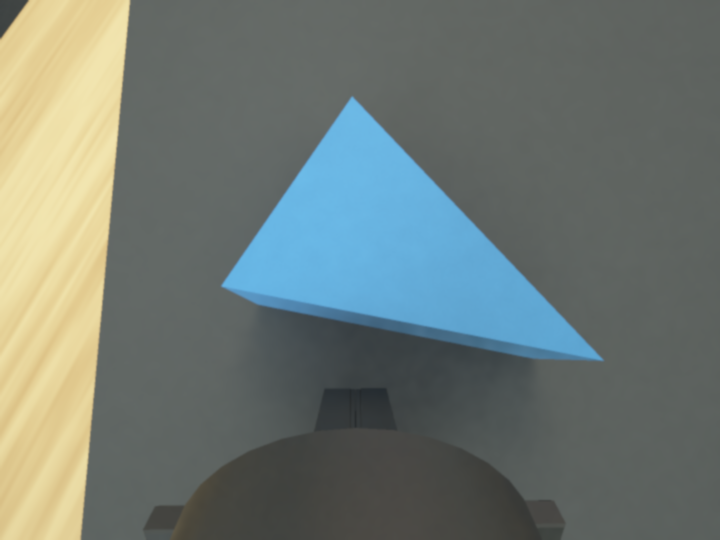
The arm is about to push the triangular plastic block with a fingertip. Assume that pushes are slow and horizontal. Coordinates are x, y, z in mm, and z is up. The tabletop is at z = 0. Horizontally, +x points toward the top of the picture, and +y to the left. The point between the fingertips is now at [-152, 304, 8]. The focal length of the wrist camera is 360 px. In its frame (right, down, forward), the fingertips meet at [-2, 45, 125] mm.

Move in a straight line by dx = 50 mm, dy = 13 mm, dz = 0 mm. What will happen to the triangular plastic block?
It slides, and turns clockwise by about 25° (seen from above).

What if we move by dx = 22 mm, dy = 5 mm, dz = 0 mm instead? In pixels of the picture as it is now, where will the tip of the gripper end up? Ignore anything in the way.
[343, 337]
